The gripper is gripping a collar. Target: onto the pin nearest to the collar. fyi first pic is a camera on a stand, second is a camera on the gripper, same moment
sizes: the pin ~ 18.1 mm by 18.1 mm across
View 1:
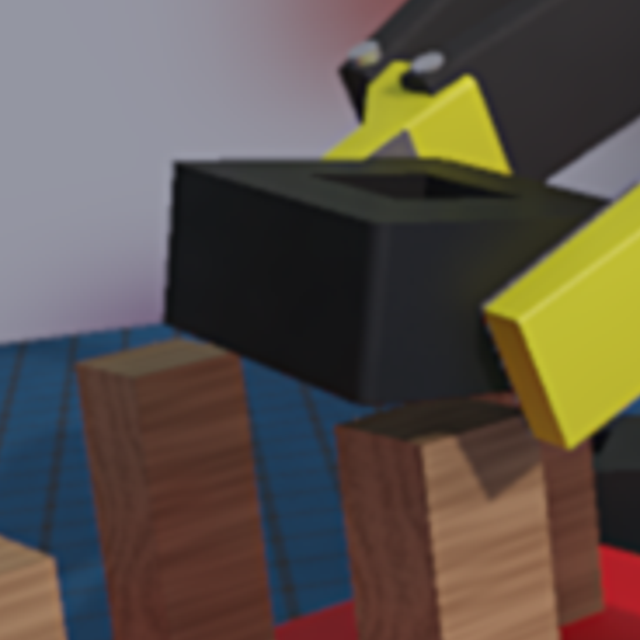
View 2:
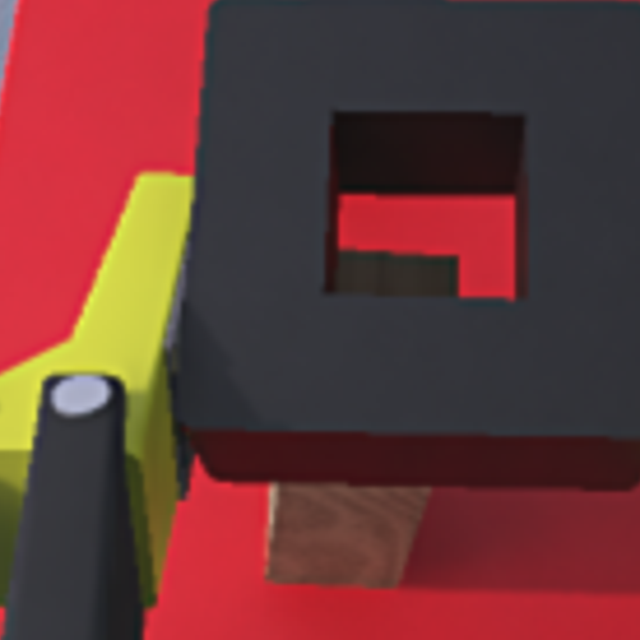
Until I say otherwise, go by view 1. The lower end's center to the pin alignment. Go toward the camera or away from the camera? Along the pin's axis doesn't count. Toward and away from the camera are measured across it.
toward
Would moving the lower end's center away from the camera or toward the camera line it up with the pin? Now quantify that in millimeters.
toward, 2.7 mm
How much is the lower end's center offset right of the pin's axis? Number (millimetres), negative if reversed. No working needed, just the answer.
-3.5
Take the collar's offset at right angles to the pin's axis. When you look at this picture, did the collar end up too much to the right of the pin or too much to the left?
left
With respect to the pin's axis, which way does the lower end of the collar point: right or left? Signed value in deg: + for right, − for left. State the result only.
-11.0
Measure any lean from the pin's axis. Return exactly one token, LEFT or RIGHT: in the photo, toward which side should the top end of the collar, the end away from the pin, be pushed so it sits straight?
LEFT
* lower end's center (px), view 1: (398, 350)
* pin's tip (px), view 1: (434, 417)
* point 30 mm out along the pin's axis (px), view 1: (409, 179)
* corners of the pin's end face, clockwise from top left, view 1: (333, 424), (445, 392), (536, 410), (422, 445)
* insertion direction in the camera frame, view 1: [0.10, 0.97, 0.21]
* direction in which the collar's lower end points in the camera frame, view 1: [-0.09, 0.97, 0.22]
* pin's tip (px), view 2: (377, 323)
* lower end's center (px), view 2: (426, 278)
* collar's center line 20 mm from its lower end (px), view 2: (427, 205)
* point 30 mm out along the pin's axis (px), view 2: (410, 176)
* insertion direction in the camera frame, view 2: [-0.11, 0.54, 0.83]
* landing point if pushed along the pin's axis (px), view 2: (416, 315)
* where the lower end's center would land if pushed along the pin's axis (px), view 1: (405, 415)
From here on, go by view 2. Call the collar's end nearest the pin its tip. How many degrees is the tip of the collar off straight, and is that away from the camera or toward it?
9.8°, away from the camera
